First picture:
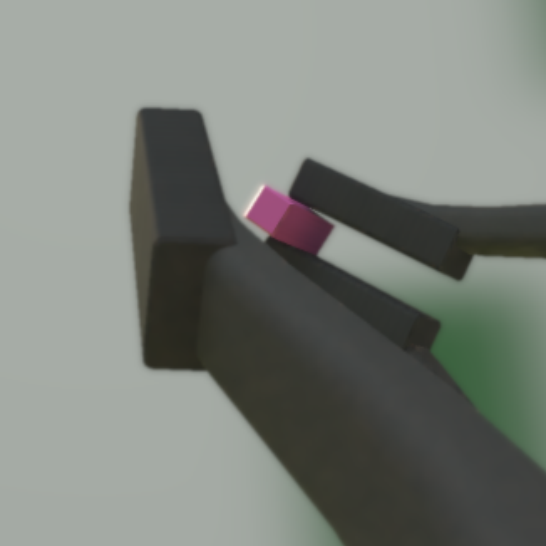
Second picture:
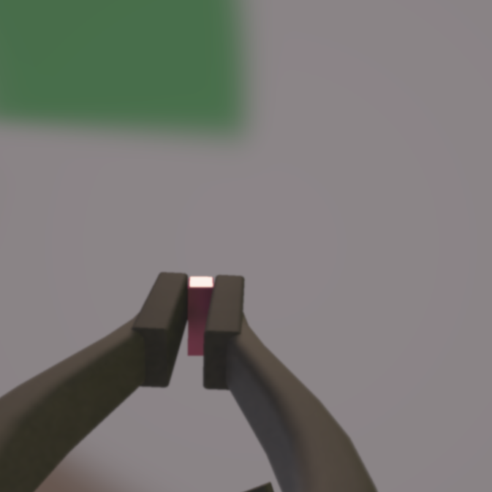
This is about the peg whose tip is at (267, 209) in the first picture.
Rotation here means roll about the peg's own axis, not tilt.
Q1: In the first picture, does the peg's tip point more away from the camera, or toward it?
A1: toward
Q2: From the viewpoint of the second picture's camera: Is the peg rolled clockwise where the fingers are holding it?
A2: no
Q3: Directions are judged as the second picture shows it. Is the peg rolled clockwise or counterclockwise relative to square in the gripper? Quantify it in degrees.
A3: 7° counterclockwise
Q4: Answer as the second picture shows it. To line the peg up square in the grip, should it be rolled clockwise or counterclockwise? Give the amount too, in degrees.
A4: 7° clockwise
